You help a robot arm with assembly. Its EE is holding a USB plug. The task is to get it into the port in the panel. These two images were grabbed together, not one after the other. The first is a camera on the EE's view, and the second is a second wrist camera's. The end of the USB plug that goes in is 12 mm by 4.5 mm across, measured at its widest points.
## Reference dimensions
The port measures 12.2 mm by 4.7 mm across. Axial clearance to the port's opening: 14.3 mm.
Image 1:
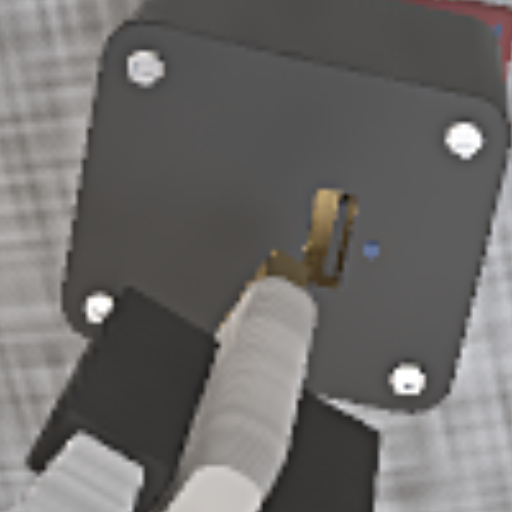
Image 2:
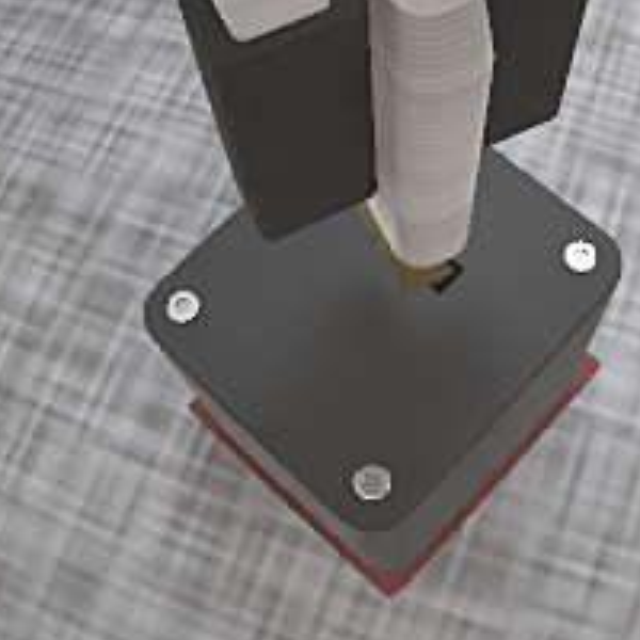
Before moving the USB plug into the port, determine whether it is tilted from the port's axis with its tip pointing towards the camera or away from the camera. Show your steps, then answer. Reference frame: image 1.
If it were straight, the USB plug would be seen about 25° from end-on
It's seen about 27° from end-on
Its rear end leans 27 - 25 = 2° away from the camera, so its tip points towards the camera
Final answer: towards

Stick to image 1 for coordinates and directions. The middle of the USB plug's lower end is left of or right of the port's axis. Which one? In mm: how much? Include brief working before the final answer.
Tip at [265, 297], port at [328, 239]
Gap along the axis ≈ 14.3 mm
Pushed straight in, it lands at [279, 249]
Its miss has a component of 44.2 px left
Scale that way ≈ 8.6 px/mm
Offset = 44.2 / 8.6 = 5.1 mm
Final answer: 5.1 mm left

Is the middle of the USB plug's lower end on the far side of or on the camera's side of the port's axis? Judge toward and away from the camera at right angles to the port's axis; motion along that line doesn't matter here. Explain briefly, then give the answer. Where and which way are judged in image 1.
Image 1: tip at [265, 297], port at [328, 239]
Image 2: tip at [399, 240], port at [415, 252]
Let g be the gap along the axis, d the offset away from image 1's camera, and s the offset to the right in image 1
s ≈ -5.1 mm
In image 1 it looks 7.8 mm out along the axis: 0.37 g + 0.93 d + 0.04 s = 7.8
In image 2 it looks 1.2 mm out along the axis: 0.44 g - 0.65 d + 0.62 s = 1.2
Solving: g = 14.3 mm, d = 2.9 mm
Final answer: far side

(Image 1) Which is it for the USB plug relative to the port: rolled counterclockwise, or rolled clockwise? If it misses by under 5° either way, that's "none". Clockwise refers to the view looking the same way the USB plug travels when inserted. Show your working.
Across its tip, its midline runs from [247, 286] to [282, 308]
Matched to the port, that would run from [244, 292] to [285, 302]
So it's rolled about 21° clockwise
Final answer: clockwise

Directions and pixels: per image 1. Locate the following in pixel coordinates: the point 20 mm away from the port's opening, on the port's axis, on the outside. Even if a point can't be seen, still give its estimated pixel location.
[312, 307]

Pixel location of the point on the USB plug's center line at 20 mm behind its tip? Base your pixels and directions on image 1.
[239, 384]

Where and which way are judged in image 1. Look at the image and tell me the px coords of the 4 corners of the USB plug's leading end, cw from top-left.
[275, 246], [311, 267], [254, 347], [219, 326]

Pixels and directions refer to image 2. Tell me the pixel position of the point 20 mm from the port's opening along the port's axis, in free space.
[413, 167]

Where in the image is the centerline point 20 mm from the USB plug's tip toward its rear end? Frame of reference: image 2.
[398, 142]

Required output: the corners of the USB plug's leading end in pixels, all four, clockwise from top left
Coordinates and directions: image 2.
[355, 204], [393, 188], [444, 278], [405, 296]

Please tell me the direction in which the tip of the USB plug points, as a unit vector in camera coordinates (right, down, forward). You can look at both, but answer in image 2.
[-0.01, 0.38, 0.92]

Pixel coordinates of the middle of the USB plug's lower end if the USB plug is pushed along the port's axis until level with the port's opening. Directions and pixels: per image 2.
[402, 294]

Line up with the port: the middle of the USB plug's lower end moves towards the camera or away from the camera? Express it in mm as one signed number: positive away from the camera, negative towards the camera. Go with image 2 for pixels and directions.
5.6
